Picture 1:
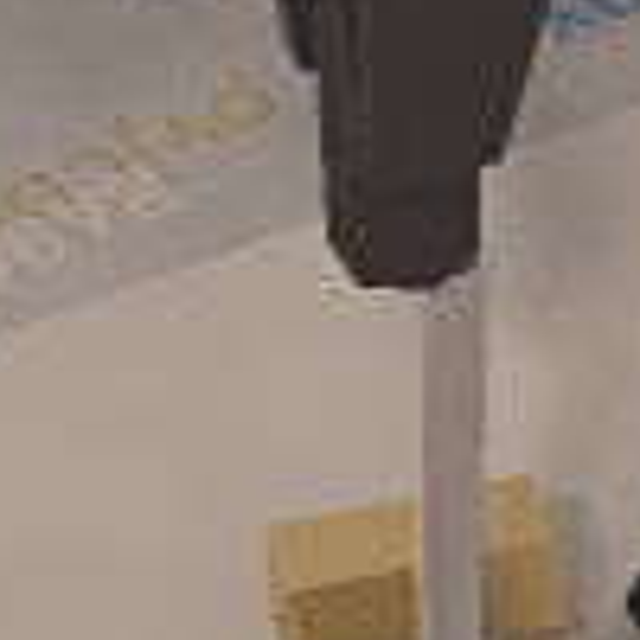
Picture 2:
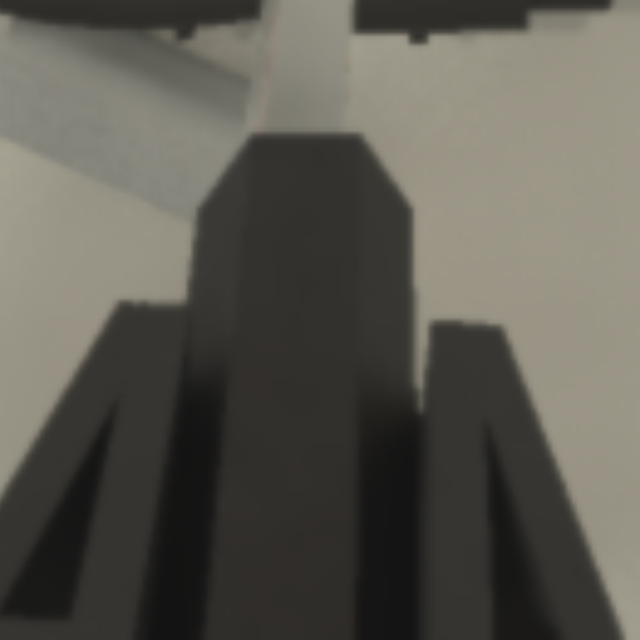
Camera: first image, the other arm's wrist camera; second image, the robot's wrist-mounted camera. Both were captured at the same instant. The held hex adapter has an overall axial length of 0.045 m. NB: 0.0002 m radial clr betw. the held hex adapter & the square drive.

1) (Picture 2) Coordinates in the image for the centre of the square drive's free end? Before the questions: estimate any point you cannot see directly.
[280, 239]
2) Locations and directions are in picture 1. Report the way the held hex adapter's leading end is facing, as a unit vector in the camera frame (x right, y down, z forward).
[0.00, 0.62, 0.79]
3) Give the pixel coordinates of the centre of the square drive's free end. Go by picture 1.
[449, 256]
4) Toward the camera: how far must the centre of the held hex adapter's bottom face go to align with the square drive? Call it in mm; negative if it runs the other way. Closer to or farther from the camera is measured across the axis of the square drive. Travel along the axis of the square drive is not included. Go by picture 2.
-4
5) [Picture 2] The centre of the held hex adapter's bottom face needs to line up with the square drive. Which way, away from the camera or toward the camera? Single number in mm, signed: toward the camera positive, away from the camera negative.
-4
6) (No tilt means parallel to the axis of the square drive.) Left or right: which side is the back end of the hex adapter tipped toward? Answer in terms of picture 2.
Right
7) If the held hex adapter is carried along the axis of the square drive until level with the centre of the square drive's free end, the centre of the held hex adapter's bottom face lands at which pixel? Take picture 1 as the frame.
[404, 256]
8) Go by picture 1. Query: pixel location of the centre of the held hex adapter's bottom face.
[404, 248]
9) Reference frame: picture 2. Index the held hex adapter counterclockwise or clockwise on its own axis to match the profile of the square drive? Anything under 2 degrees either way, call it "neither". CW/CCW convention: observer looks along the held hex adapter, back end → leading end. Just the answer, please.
Counterclockwise
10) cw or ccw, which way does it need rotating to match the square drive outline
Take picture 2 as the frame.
ccw
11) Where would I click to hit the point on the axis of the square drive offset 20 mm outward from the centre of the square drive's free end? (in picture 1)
[449, 75]
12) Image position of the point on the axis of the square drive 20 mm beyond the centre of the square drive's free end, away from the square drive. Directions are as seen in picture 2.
[251, 493]
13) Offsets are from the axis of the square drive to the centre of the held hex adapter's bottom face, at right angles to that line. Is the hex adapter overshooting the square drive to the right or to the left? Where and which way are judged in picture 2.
right
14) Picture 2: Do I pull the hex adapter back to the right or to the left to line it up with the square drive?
left
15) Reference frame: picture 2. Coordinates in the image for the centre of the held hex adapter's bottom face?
[305, 205]
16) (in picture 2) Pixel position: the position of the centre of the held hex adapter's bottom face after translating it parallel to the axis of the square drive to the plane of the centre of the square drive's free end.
[306, 195]
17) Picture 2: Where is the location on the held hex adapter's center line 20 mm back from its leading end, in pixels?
[292, 458]
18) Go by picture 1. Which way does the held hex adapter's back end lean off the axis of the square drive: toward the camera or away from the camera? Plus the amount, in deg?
Away, 2 degrees
